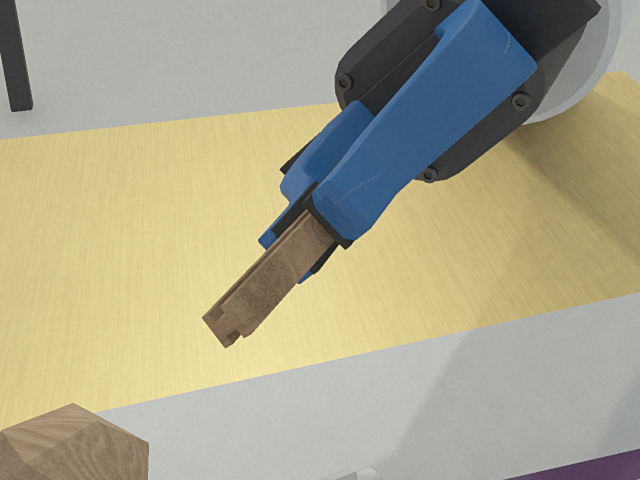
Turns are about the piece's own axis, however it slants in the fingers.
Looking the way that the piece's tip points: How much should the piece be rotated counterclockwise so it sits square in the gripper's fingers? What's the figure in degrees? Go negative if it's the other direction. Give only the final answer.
-7

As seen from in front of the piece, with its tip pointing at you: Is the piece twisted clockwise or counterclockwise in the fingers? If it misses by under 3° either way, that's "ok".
Clockwise

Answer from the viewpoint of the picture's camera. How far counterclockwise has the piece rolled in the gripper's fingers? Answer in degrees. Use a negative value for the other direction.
-7
